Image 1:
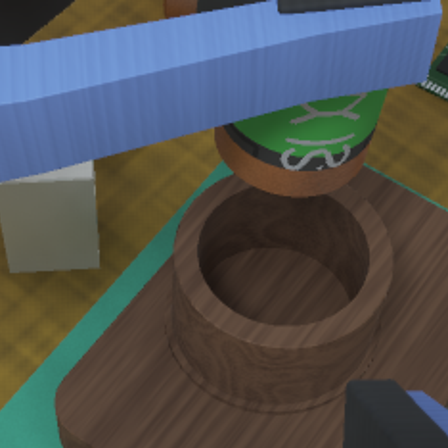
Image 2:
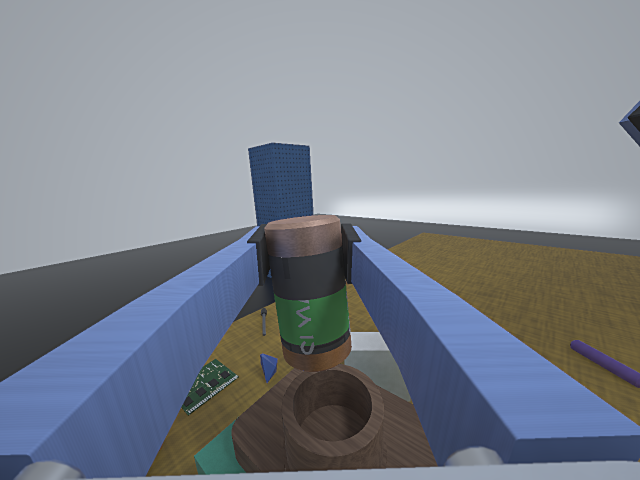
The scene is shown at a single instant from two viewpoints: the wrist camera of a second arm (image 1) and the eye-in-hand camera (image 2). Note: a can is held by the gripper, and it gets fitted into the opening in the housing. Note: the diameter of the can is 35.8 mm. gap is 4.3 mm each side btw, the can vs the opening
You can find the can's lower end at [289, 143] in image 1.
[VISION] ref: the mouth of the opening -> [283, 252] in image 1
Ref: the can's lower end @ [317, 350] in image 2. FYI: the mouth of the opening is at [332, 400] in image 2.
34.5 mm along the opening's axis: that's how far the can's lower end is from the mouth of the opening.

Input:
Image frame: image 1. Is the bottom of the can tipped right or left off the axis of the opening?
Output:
left
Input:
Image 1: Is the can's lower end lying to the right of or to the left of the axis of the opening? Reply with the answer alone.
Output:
left
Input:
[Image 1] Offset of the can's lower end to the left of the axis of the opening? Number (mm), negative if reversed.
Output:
3.0
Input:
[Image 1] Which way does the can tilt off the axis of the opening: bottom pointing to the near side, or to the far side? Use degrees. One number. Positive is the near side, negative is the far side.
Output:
4
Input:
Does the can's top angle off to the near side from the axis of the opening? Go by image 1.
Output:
no
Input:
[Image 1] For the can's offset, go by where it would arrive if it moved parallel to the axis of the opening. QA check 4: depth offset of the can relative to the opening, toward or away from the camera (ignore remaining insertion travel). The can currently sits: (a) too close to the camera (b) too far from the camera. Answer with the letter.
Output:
b
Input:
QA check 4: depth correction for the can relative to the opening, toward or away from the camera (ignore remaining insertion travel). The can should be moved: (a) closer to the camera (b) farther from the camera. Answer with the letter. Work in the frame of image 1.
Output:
a
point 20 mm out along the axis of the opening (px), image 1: [291, 203]
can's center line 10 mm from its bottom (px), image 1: [296, 111]
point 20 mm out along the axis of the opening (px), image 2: [330, 370]
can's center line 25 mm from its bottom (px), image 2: [312, 305]
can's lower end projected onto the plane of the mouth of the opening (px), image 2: [321, 403]
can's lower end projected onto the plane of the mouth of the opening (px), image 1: [274, 233]
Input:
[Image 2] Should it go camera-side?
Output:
No.
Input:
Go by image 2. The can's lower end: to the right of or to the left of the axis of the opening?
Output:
left
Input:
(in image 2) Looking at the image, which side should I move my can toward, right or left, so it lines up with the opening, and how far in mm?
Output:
Right, 6.2 mm
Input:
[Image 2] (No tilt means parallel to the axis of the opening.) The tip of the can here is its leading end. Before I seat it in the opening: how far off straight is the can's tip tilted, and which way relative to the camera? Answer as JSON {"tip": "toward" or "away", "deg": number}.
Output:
{"tip": "toward", "deg": 4}
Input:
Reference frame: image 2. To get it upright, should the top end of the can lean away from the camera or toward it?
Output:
toward
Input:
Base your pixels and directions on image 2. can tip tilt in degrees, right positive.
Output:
3
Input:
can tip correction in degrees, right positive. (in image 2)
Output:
-3
